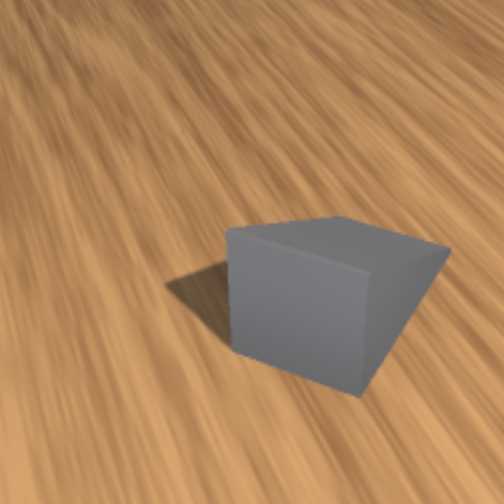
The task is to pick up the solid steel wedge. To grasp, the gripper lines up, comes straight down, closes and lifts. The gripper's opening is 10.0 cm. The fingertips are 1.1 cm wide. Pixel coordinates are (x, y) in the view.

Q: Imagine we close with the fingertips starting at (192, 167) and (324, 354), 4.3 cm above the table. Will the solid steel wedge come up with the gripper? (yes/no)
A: no
